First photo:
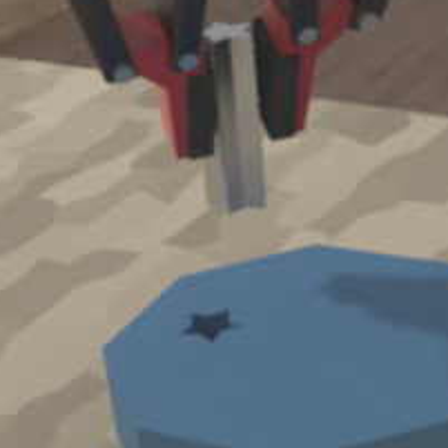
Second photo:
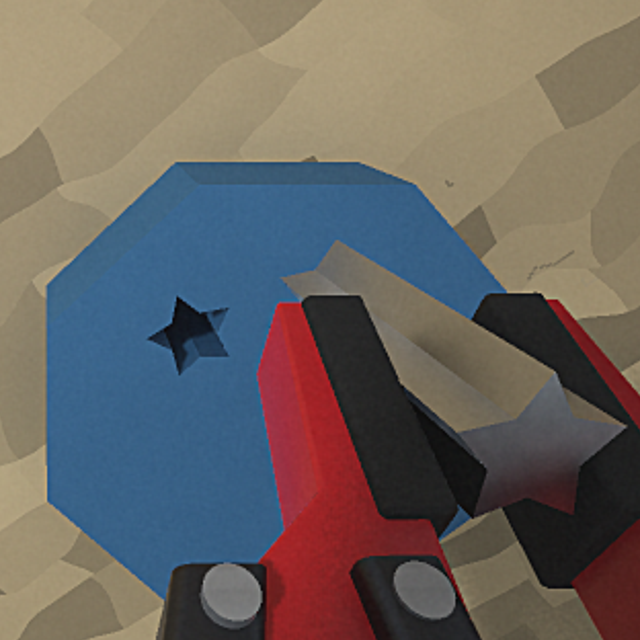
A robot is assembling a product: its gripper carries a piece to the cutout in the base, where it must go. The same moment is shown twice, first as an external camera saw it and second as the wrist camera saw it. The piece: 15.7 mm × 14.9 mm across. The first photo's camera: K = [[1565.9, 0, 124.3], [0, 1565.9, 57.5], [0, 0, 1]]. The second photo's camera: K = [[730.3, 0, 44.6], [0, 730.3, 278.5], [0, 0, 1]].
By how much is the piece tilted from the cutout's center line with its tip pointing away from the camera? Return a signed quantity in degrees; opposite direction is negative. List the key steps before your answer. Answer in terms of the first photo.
Tip at (239, 201)
30 mm back along its center line: (229, 89)
If it were straight, that would be at (224, 90)
The difference has a component of 0.6 px away from the camera
At about 1.46 px/mm, that's 0.6 / 1.46 = 0.4 mm
Its rear end leans asin(0.4 / 30) = 1° that way, so its tip points towards the camera
So: -1
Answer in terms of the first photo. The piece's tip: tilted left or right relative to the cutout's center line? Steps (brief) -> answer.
Tip at (239, 201)
30 mm back along its center line: (229, 89)
If it were straight, that would be at (224, 90)
The difference has a component of 5.1 px right
At about 4.11 px/mm, that's 5.1 / 4.11 = 1.2 mm
Its rear end leans asin(1.2 / 30) = 2° that way, so its tip points left
So: Left
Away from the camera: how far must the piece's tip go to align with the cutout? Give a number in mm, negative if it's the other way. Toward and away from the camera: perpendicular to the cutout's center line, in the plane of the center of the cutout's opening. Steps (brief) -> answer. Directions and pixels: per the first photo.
The first photo: tip at (239, 201), cutout at (210, 325)
The second photo: tip at (330, 292), cutout at (192, 335)
Let g be the gap along the axis, d the offset away from the first photo's camera, and s the offset to the right in the first photo
s ≈ 11.3 mm
In the first photo it looks 29.1 mm out along the axis: 0.87 g + 0.49 d - 0.01 s = 29.1
In the second photo it looks 3.0 mm out along the axis: 0.43 g - 0.69 d + 0.58 s = 3.0
Solving: g = 22.7 mm, d = 19.3 mm
So: -19.3
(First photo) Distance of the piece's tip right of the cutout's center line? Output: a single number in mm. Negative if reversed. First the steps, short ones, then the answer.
Tip at (239, 201), cutout at (210, 325)
Gap along the axis ≈ 22.8 mm
Pushed straight in, it lands at (250, 282)
Its miss has a component of 45.4 px right
Scale that way ≈ 4.02 px/mm
Offset = 45.4 / 4.02 = 11.3 mm
So: 11.3
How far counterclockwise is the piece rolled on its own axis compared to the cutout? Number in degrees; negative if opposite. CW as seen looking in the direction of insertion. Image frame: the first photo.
-22
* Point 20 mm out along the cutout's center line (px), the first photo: (199, 251)
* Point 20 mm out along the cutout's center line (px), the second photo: (216, 384)
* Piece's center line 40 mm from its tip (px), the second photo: (502, 427)
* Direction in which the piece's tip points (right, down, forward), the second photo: [-0.05, -0.31, 0.95]
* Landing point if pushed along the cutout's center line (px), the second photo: (282, 250)
